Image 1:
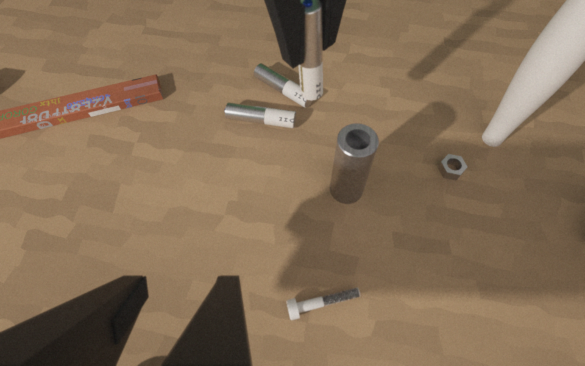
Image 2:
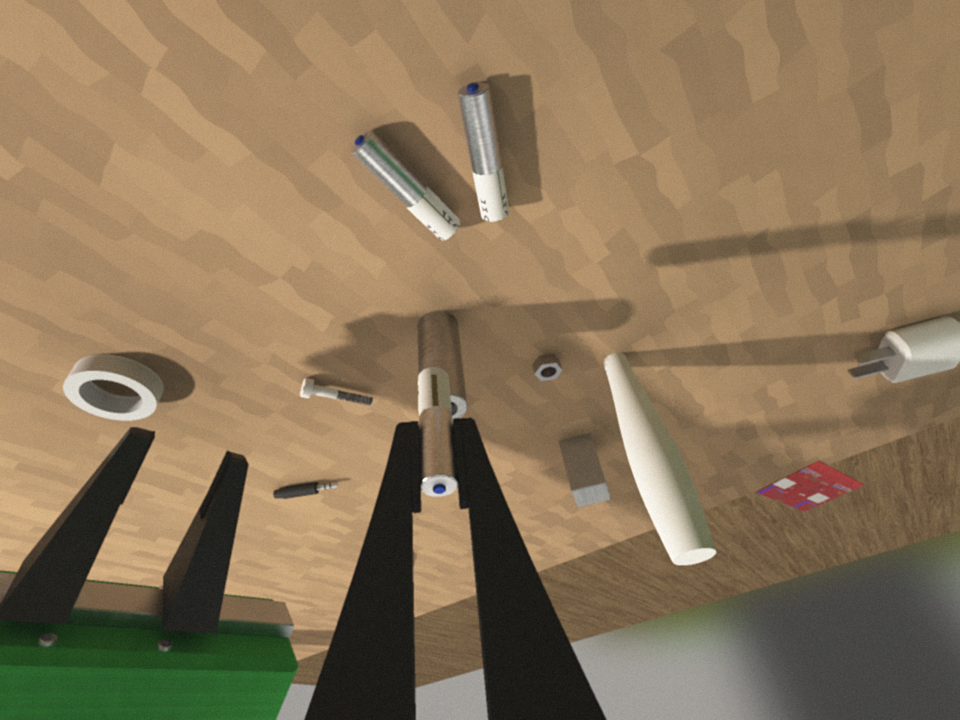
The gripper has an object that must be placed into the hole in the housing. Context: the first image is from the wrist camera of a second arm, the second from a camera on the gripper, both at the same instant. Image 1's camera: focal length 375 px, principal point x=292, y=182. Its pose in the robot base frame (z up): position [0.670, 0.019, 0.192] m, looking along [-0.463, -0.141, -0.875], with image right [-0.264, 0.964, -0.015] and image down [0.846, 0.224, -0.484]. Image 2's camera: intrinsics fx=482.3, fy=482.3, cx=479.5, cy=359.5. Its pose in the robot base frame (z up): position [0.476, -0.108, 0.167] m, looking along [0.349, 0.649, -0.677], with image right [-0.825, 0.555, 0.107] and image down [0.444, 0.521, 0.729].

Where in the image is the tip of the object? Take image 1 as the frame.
x=311, y=92

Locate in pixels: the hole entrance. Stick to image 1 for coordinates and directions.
x=358, y=139

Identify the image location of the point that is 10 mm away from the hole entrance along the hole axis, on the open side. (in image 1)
x=361, y=126

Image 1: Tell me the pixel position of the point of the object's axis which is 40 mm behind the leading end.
x=308, y=14

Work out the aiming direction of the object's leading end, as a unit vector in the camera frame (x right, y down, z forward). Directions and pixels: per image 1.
[0.08, 0.55, 0.83]

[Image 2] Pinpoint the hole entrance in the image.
x=443, y=409

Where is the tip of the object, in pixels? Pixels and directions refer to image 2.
x=433, y=377

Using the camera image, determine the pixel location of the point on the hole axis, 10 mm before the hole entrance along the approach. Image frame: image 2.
x=445, y=430

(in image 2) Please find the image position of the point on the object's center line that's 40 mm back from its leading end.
x=438, y=474

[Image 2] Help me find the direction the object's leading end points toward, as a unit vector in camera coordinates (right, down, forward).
[-0.11, -0.66, 0.75]

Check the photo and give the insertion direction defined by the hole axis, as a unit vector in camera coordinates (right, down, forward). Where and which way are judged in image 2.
[-0.11, -0.73, 0.68]

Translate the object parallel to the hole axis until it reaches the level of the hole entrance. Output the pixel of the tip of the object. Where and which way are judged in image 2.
x=432, y=359

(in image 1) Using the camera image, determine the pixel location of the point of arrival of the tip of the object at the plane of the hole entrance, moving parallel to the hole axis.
x=311, y=104

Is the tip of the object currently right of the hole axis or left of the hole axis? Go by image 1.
left

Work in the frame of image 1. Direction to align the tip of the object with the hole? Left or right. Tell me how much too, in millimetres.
right, 24.1 mm

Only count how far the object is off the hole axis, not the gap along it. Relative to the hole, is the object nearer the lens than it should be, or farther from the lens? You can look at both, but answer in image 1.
Farther

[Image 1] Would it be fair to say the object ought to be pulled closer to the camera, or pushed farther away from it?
pulled

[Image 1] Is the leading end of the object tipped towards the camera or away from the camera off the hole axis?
towards

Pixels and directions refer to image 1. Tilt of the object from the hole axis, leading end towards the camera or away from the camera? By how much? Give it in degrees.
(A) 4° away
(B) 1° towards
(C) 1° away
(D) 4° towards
D

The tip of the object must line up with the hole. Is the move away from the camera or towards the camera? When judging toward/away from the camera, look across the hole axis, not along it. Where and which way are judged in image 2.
away

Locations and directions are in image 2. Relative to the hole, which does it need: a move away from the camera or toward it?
away

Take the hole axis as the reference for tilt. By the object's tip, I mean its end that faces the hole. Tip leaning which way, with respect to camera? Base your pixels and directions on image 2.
Away from the camera.

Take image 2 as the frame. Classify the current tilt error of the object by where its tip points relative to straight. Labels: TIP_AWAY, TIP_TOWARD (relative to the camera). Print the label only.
TIP_AWAY
